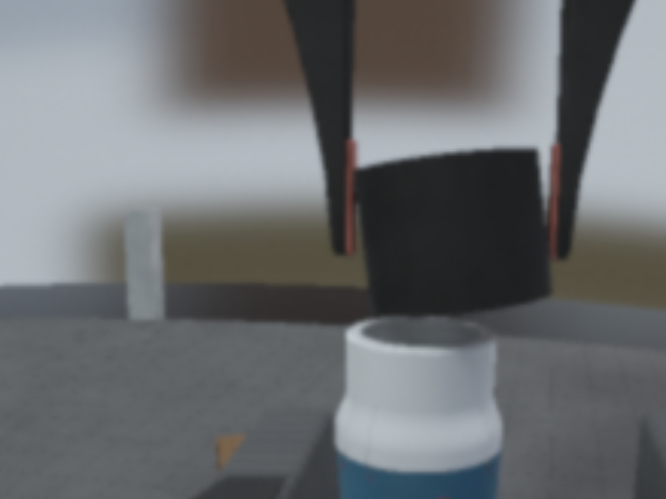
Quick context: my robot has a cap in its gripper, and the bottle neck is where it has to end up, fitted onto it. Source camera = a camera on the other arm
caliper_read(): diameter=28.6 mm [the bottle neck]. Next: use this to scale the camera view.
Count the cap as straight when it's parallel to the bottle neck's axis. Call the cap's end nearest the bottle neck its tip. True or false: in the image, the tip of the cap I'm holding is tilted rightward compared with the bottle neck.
True

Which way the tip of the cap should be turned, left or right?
It should be turned to the left.

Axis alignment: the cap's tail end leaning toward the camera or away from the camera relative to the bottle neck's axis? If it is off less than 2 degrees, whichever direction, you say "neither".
away

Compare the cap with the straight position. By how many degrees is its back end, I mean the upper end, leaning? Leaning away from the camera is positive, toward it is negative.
+4°

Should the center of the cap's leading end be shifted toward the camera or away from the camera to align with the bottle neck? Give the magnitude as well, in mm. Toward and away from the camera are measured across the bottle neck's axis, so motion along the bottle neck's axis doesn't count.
Hard to tell from this view: somewhere between 6.0 mm toward and 5.0 mm away. I'd look again from closer, or from another side.
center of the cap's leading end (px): (462, 301)
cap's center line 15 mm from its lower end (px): (452, 222)
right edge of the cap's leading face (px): (552, 292)
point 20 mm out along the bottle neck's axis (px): (425, 227)
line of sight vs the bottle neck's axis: 77 degrees
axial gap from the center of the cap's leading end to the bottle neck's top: 6.2 mm
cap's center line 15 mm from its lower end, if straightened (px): (466, 222)
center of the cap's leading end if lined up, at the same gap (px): (422, 299)
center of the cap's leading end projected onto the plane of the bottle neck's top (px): (460, 333)
